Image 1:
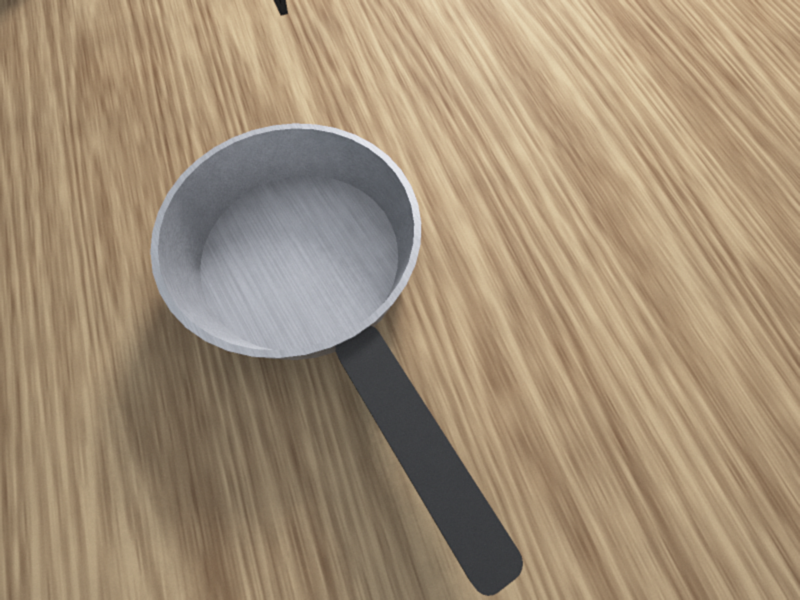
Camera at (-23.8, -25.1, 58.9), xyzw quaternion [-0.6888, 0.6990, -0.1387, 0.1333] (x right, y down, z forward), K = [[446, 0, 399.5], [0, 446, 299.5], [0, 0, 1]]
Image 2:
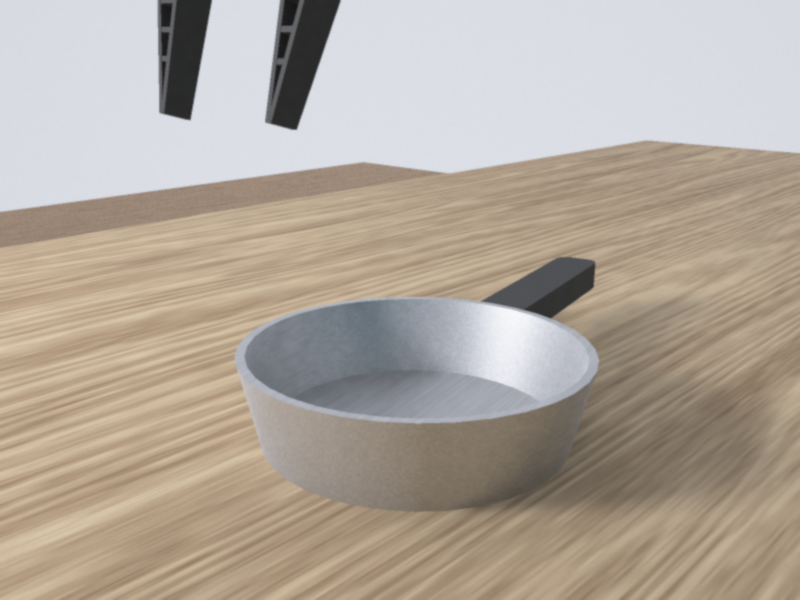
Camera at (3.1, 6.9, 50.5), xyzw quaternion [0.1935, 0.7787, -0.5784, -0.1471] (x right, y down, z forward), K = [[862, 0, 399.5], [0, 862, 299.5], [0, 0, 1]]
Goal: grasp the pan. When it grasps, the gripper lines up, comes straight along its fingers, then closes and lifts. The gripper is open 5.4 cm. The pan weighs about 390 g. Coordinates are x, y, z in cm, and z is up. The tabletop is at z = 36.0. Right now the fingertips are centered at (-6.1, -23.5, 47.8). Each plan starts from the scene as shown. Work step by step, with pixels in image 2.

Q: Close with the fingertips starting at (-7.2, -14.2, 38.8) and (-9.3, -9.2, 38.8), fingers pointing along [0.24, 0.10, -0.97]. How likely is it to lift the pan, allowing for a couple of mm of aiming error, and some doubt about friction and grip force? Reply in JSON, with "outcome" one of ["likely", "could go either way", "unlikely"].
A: Open fingertips: (369, 450) and (526, 509)
Their height above the table: 2.8 cm
Way in: a finger hits the pan at (381, 420).
Answer: {"outcome": "unlikely"}

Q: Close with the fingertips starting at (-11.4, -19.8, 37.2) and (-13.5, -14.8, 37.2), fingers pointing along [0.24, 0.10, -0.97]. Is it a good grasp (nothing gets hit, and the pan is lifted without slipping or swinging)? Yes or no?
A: Open fingertips: (403, 405) and (526, 445)
Their height above the table: 1.2 cm
Way in: clear.
Between the pads: nothing. They close 0.7 cm short of it.
Answer: No

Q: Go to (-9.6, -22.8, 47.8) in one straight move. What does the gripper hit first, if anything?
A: Path of the gripper's tip: (225, 121) to (323, 119)
Height above the table: 11.8 cm to 11.8 cm
Nothing is in the way.
Answer: Nothing
